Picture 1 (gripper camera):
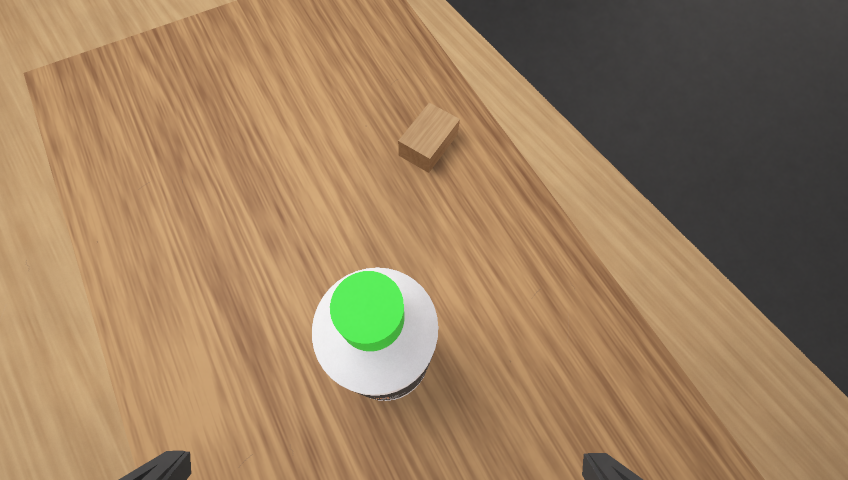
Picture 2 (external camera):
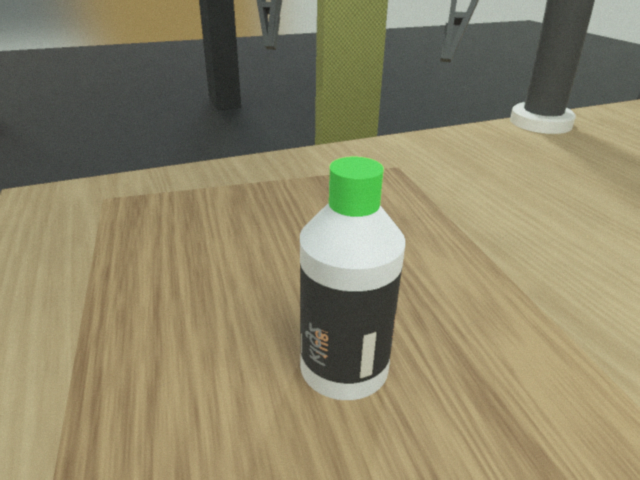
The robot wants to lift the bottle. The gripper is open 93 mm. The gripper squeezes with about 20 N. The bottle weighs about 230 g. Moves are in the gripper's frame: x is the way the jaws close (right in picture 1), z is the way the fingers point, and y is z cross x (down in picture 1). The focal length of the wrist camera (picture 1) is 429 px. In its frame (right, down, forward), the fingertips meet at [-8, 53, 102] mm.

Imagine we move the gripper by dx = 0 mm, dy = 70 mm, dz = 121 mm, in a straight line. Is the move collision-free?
Yes.
